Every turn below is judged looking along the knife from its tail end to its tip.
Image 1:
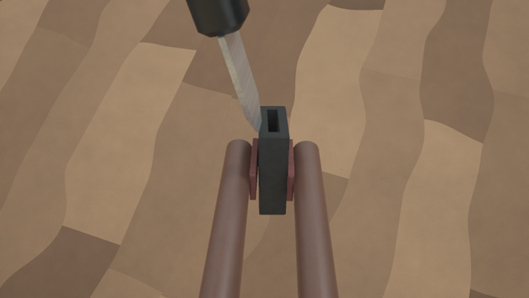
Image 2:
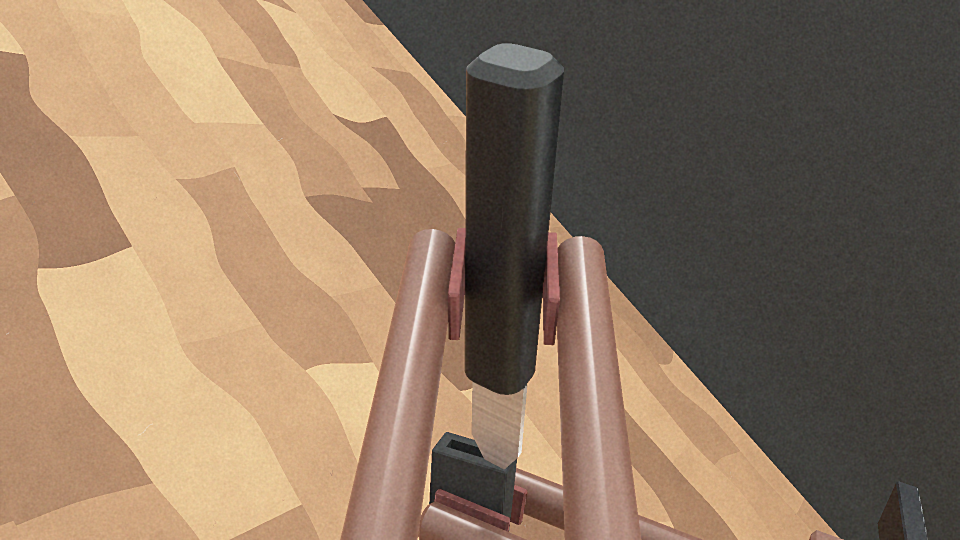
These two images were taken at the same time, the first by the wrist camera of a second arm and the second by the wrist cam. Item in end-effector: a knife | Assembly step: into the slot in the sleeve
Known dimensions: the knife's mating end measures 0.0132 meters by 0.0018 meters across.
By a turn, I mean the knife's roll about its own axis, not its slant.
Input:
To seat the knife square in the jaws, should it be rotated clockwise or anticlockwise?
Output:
Anticlockwise
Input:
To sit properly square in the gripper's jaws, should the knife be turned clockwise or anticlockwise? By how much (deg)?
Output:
29° anticlockwise
